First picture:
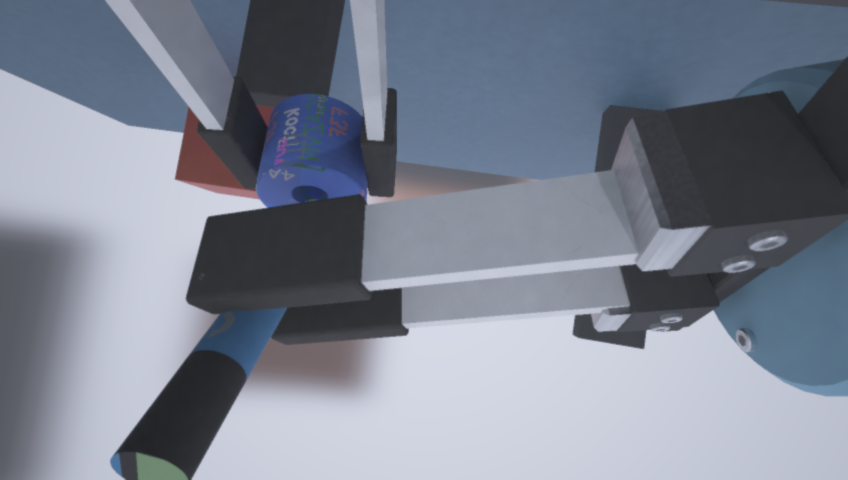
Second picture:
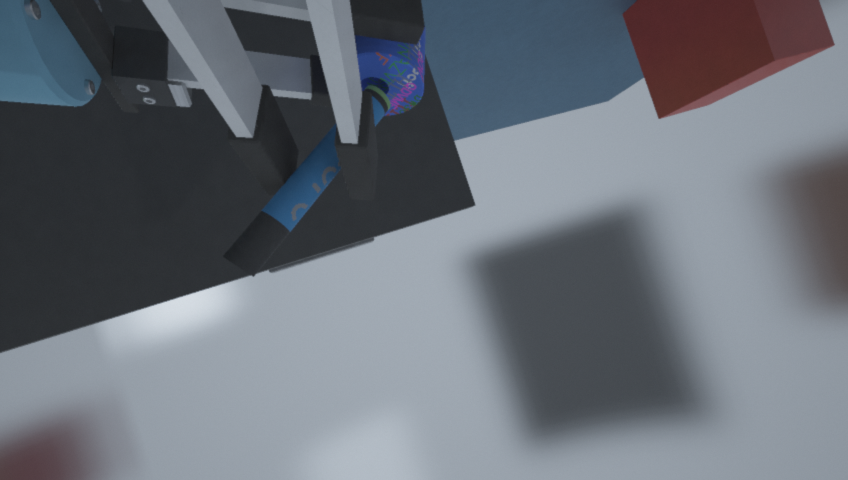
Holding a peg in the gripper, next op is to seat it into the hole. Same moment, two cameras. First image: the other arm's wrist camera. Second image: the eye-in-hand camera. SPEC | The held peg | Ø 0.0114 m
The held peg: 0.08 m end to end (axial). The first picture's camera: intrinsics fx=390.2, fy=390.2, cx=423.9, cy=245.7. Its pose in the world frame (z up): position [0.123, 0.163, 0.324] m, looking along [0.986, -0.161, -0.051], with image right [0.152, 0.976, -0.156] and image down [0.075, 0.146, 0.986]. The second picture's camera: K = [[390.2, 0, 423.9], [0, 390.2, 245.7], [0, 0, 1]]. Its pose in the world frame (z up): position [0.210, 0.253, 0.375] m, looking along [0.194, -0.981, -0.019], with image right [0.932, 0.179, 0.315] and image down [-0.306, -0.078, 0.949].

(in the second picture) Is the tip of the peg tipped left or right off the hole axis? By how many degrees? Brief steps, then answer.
Tip at x=378, y=97
50 mm back along its center line: x=296, y=196
If it were straight, that would be at x=368, y=219
The difference has a component of 75.3 px left
At about 2.98 px/mm, that's 75.3 / 2.98 = 25.3 mm
Its back end leans asin(25.3 / 50) = 30° that way, so its tip points right
Final answer: 30° right
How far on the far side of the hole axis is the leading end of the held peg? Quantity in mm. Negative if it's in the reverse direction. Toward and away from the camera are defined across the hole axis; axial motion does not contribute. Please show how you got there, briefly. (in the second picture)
The second picture: tip at x=378, y=97, hole at x=374, y=87
The first picture: tip at x=317, y=215, hole at x=310, y=196
Let g be the gap along the axis, d the offset away from the second picture's camera, and s the offset to the right in the second picture
s ≈ 1.9 mm
In the second picture it looks 3.4 mm out along the axis: 0.77 g + 0.64 d = 3.4
In the first picture it looks 3.0 mm across the axis (right is positive): -0.91 d + 0.41 s = 3.0
Solving: g = 6.4 mm, d = -2.4 mm
Final answer: -2.4
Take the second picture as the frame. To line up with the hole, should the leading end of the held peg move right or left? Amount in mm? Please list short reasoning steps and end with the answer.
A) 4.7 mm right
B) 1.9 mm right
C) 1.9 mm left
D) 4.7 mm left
Tip at x=378, y=97, hole at x=374, y=87
Gap along the axis ≈ 6.4 mm
Pushed straight in, it lands at x=379, y=84
Its miss has a component of 4.9 px right
Scale that way ≈ 2.59 px/mm
Offset = 4.9 / 2.59 = 1.9 mm
Final answer: C
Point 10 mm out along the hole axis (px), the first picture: x=306, y=222
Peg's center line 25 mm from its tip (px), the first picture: x=288, y=260
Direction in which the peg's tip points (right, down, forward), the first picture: [0.08, -0.54, 0.83]
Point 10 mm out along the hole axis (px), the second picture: x=372, y=109
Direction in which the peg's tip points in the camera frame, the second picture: [0.53, -0.79, 0.30]
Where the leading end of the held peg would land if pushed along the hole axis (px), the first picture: x=319, y=198
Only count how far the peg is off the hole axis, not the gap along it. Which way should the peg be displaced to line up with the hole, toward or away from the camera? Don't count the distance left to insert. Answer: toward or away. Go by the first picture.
toward
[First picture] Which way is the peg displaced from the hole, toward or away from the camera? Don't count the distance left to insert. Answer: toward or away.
away
